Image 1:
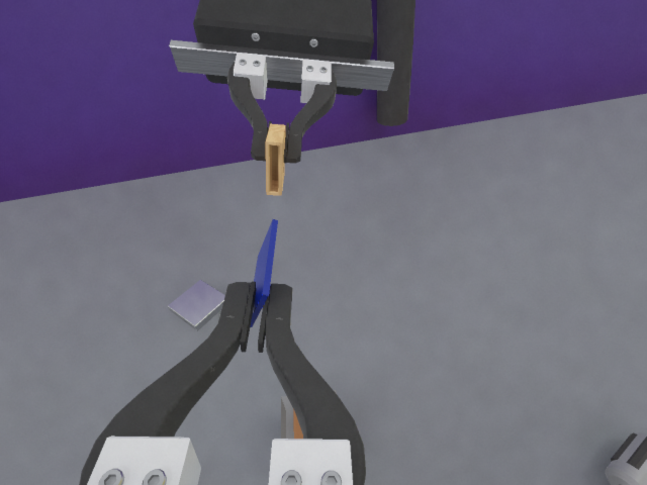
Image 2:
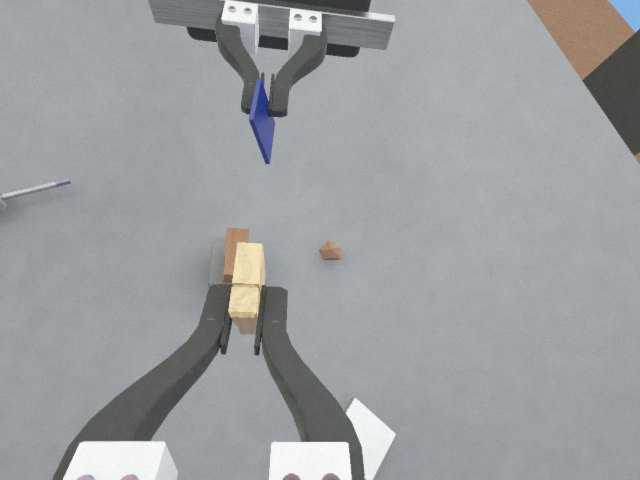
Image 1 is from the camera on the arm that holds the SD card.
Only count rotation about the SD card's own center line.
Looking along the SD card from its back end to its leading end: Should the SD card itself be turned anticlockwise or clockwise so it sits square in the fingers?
anticlockwise

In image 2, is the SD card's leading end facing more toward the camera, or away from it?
toward

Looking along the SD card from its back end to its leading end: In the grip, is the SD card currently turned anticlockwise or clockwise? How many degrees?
clockwise, 16.0 degrees

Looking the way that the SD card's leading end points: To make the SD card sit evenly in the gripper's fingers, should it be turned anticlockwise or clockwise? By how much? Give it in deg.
anticlockwise, 16.0 degrees
